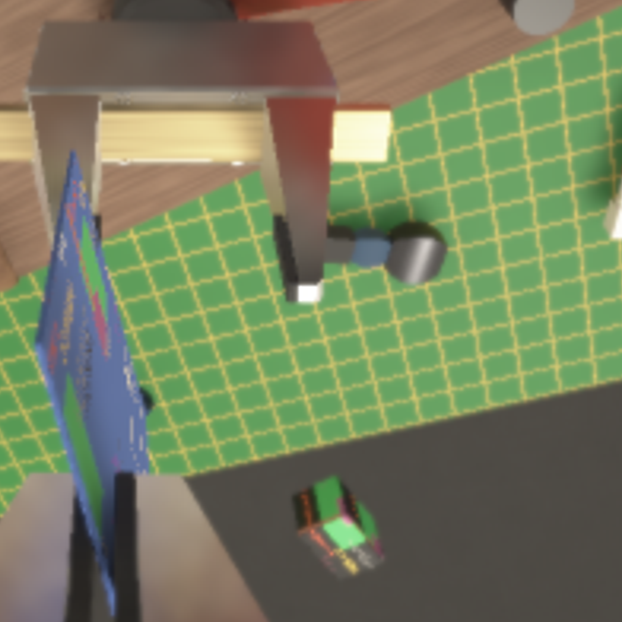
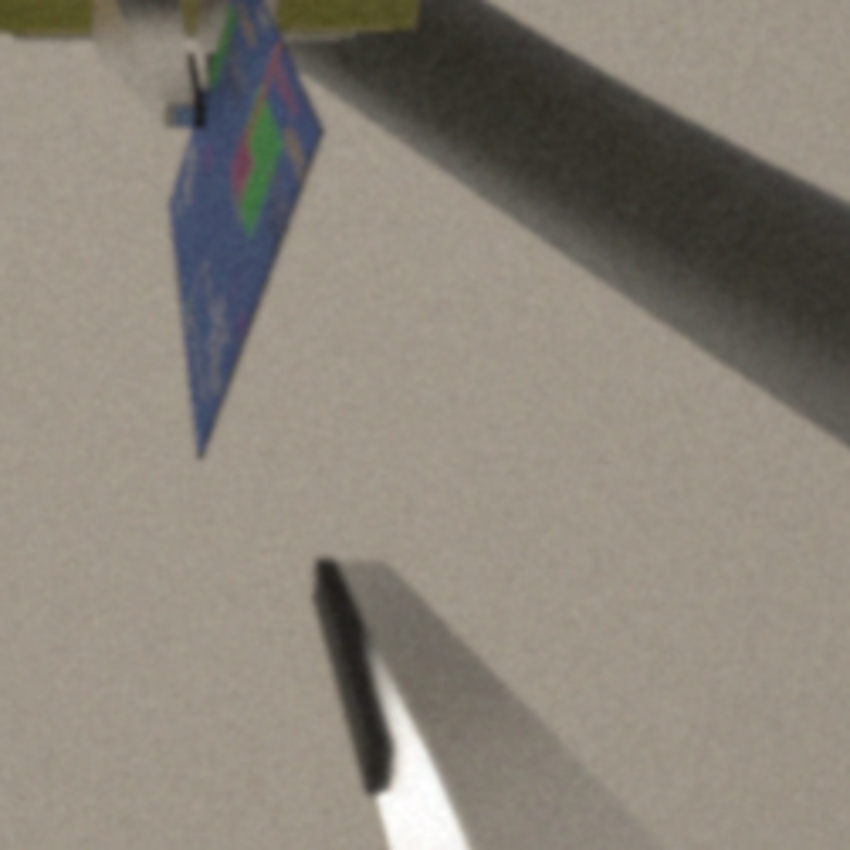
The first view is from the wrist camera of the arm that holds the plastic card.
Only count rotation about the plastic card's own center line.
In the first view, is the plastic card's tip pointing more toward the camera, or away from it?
Away

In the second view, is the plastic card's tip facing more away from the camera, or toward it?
Toward

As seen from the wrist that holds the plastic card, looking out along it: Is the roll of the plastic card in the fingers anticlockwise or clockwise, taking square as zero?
Anticlockwise
